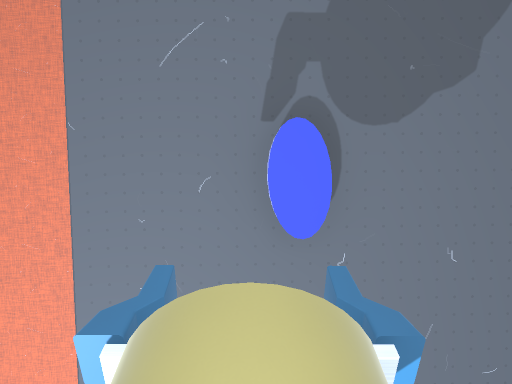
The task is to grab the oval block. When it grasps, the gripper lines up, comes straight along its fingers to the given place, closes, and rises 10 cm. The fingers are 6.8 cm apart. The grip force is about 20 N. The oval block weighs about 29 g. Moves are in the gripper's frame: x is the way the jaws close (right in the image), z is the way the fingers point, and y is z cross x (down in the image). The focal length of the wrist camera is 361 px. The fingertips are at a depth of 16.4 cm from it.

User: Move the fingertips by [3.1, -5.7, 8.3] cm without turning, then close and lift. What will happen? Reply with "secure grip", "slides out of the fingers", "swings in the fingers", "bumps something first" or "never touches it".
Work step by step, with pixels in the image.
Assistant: Open fingertips: [247, 117] and [359, 118]
Their height above the table: 2.2 cm
Way in: clear.
Between the pads: nothing. They close 0.5 cm short of it.
Answer: never touches it
